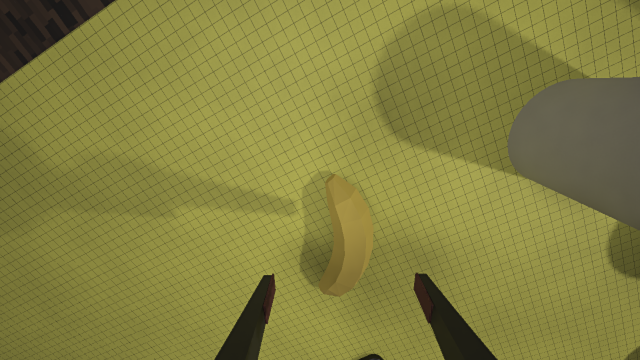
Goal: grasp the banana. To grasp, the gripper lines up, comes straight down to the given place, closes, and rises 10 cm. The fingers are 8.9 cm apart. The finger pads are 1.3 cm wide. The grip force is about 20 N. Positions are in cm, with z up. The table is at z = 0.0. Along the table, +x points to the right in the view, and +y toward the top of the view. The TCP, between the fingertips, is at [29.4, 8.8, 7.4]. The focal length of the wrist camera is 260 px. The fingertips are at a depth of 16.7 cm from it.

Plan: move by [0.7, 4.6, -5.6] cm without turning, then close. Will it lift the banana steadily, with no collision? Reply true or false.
false

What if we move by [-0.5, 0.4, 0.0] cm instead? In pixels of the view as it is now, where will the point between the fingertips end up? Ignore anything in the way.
[337, 276]

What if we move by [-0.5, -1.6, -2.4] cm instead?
[334, 275]
